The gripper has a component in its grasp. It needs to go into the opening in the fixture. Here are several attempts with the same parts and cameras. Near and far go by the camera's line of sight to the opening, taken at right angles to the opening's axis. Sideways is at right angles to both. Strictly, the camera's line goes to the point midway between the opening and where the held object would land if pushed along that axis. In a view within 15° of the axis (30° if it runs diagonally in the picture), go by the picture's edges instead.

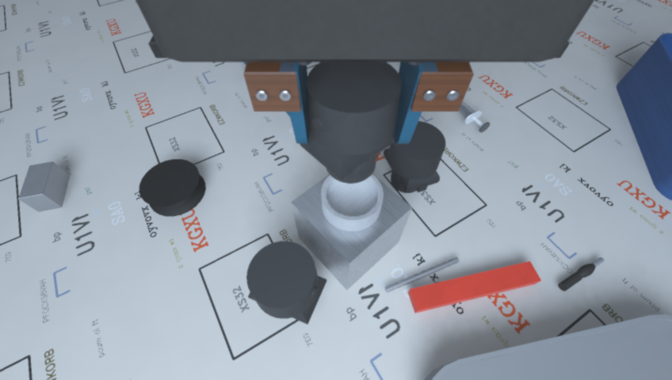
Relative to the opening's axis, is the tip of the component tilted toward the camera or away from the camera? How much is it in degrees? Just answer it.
toward, 2°
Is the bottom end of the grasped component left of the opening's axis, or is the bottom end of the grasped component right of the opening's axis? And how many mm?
left, 2.1 mm
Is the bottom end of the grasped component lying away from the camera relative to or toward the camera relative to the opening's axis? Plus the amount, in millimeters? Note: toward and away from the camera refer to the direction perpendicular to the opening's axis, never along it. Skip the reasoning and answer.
away, 2.4 mm
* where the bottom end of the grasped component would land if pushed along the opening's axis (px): [348, 188]

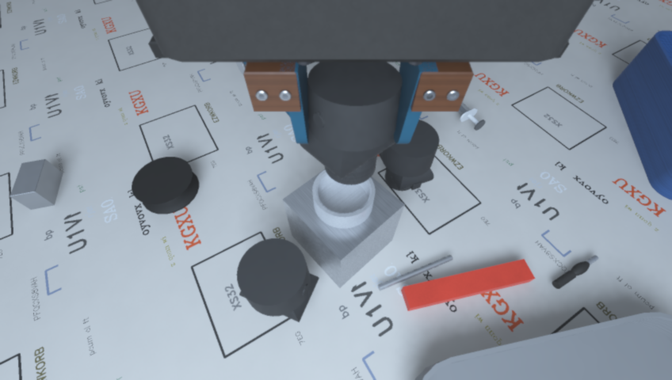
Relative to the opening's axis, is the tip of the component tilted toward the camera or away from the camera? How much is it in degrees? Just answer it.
toward, 7°
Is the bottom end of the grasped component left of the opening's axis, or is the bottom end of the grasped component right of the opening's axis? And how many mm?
right, 2.8 mm
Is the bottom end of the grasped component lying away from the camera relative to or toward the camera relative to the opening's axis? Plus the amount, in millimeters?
away, 0.3 mm
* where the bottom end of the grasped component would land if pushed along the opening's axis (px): [348, 189]

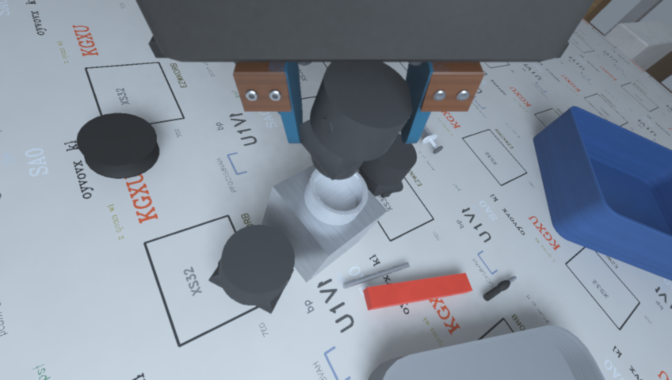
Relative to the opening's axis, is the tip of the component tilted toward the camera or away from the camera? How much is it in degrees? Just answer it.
away, 5°
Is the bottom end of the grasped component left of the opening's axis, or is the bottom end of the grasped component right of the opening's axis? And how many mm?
left, 10.1 mm
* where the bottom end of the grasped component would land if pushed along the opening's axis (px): [322, 182]

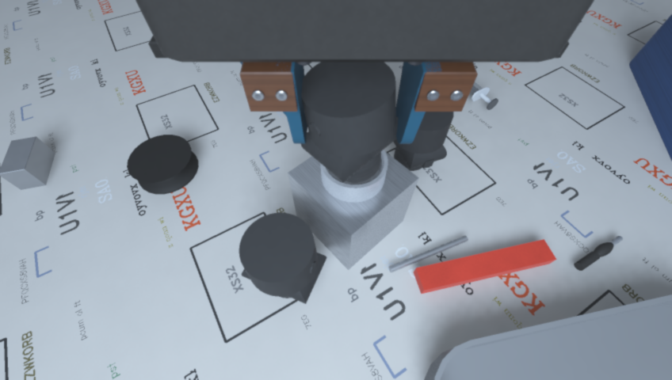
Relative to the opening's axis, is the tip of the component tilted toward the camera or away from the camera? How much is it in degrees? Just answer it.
away, 1°
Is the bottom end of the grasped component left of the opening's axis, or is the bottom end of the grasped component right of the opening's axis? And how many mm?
right, 0.9 mm
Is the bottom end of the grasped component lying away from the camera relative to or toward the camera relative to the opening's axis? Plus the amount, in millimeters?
toward, 3.0 mm
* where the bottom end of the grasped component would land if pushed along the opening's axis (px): [355, 164]

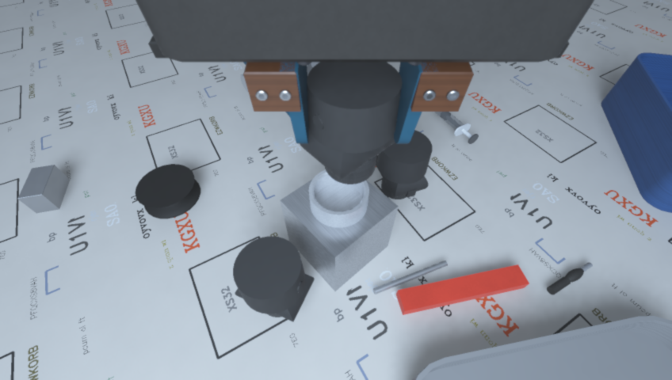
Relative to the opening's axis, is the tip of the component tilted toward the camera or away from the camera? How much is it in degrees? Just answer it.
0°
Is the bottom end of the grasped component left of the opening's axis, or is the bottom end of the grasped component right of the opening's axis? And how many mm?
right, 5.6 mm
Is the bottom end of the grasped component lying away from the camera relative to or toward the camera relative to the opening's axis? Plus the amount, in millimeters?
toward, 5.1 mm
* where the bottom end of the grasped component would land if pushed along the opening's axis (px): [348, 196]

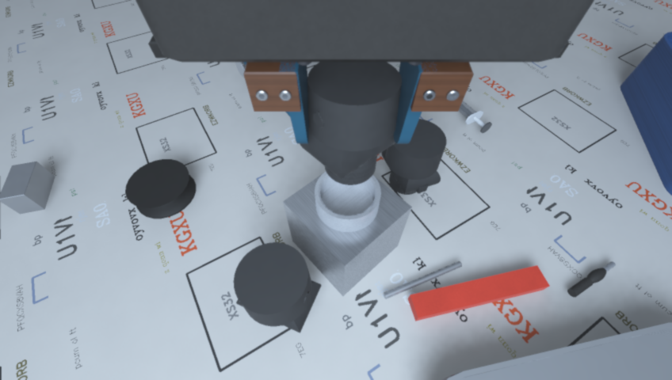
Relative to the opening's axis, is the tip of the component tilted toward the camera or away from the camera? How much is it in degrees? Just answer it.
toward, 6°
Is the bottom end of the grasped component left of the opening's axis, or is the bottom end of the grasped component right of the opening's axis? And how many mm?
right, 0.5 mm
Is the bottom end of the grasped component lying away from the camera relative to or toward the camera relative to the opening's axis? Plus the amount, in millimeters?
away, 5.7 mm
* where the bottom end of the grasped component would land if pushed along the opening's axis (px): [349, 182]

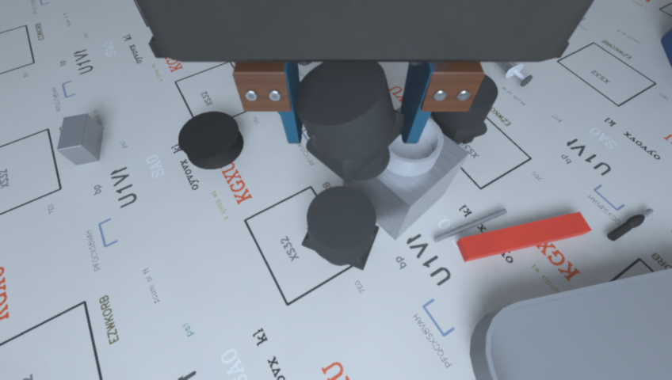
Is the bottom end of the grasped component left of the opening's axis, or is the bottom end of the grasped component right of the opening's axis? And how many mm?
left, 21.2 mm
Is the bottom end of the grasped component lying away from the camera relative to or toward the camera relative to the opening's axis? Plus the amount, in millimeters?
toward, 25.3 mm
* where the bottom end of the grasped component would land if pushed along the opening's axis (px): [364, 163]
